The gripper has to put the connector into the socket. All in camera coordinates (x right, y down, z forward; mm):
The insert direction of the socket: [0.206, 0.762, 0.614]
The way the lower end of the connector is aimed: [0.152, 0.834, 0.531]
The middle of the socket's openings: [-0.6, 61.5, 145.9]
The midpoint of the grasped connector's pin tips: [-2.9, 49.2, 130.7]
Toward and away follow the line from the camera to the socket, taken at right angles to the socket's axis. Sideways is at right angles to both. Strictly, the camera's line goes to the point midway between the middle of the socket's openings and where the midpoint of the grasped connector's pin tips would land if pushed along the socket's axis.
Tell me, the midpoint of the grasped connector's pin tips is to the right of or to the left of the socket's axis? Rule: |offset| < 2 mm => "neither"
neither

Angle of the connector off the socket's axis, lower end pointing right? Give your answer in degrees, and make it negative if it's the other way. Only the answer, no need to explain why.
-5

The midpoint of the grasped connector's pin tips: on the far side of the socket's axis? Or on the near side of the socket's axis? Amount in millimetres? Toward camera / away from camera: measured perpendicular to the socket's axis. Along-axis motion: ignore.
4.5 mm to the near side

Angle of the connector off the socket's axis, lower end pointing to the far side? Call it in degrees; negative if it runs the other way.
-5
